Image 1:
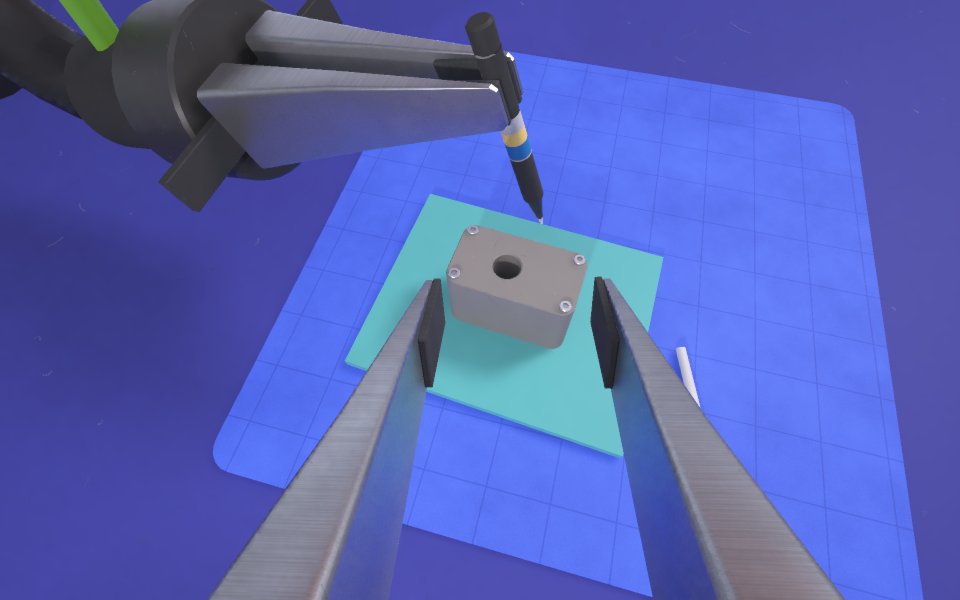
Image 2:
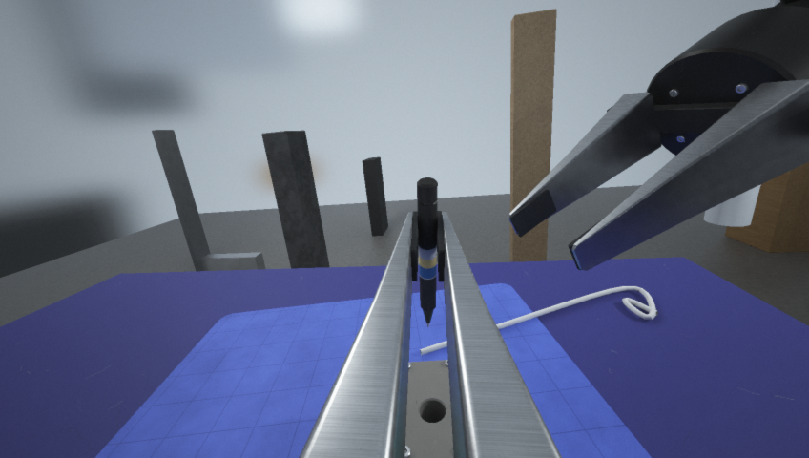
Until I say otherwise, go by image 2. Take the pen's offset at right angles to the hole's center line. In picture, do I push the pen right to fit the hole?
No

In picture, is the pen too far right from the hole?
Yes

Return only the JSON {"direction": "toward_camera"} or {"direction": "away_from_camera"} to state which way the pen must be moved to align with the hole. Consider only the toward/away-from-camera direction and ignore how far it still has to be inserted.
{"direction": "toward_camera"}

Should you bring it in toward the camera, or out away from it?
In toward the camera

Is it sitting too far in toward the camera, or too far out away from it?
Too far out away from it

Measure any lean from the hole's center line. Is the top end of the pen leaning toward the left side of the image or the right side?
Right side

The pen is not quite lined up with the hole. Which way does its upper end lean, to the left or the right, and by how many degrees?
To the right, 3°

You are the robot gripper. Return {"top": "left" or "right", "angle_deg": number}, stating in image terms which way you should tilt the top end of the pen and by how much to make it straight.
{"top": "left", "angle_deg": 3}

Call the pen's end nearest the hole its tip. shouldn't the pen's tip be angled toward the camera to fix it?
yes
